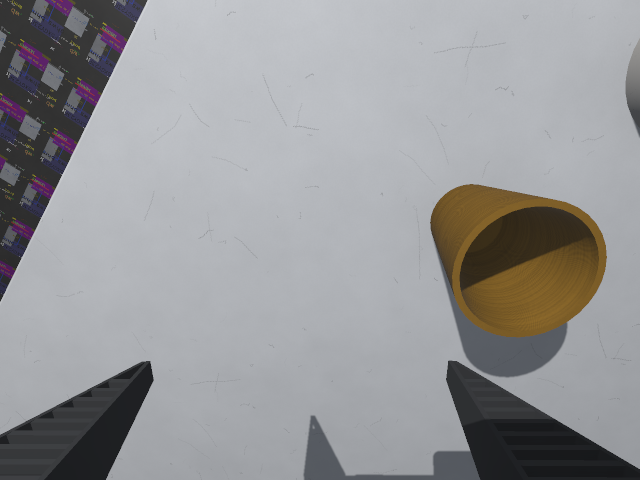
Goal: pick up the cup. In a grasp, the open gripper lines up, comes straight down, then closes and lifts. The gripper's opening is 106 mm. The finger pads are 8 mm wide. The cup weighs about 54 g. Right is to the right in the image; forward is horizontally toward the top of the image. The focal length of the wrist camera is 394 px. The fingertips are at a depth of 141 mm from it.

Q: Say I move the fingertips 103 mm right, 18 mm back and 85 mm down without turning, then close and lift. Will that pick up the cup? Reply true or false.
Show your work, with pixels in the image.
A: Open fingertips: [394, 302] and [579, 302]
Their height above the table: 52 mm
Way in: clear.
The fingers overlap it by 32 mm from their tips.
They meet a corner or a slope.
That's too steep for friction to hold.
Answer: false

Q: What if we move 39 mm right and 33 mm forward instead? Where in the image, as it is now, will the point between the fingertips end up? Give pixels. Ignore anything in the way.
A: [415, 287]

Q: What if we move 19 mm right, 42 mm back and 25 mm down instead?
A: [346, 411]

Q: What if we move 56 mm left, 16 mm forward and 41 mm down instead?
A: [178, 279]

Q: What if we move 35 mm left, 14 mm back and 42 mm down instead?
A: [230, 337]

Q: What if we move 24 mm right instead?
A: [366, 371]

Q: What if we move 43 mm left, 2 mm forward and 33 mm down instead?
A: [204, 318]

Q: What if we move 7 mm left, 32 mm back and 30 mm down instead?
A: [289, 386]

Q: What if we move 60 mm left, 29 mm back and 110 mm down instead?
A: [218, 297]
